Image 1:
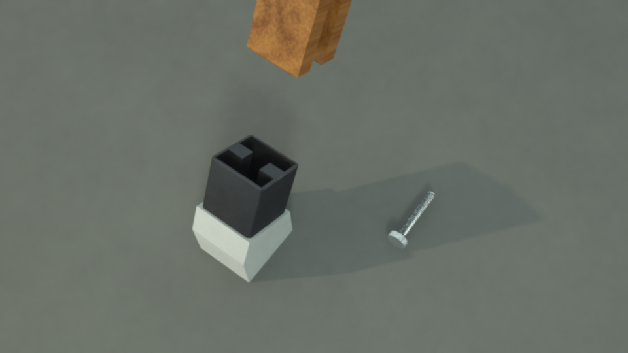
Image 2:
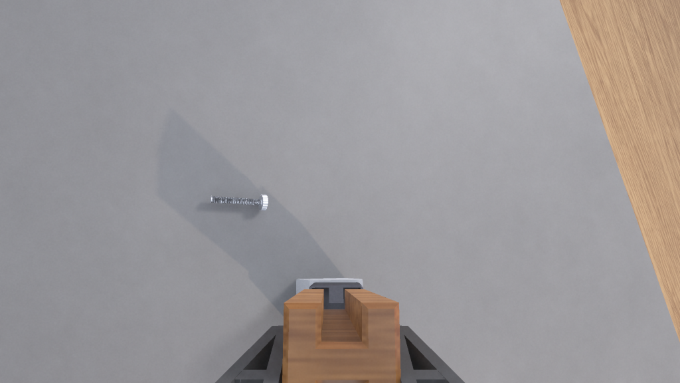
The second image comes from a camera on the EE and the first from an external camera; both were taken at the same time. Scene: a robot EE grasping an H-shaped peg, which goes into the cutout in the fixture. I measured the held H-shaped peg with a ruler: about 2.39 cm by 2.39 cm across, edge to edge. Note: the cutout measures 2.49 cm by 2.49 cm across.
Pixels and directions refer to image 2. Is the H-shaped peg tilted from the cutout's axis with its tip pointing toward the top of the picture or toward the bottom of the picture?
down
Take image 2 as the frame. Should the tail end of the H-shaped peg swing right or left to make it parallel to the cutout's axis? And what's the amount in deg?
1 degree left
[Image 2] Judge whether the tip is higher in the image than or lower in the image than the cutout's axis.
higher
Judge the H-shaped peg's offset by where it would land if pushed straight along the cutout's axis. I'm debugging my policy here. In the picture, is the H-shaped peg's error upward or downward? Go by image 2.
Upward
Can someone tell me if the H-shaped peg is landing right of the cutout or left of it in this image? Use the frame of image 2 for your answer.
It's landing left of it.
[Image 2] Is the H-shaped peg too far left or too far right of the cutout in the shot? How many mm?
Left, 1 mm
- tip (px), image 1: [290, 55]
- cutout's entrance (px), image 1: [256, 160]
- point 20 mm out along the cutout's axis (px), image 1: [265, 122]
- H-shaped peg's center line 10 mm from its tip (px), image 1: [296, 32]
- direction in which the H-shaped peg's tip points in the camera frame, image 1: [-0.26, 0.74, 0.62]
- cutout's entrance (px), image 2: [336, 312]
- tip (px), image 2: [334, 320]
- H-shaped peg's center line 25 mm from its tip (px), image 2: [335, 327]
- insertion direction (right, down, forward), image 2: [-0.01, 0.15, 0.99]
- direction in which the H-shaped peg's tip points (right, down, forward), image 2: [-0.03, 0.18, 0.98]
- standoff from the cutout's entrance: 52 mm
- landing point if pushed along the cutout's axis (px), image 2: [334, 307]
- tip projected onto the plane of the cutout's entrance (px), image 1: [262, 163]
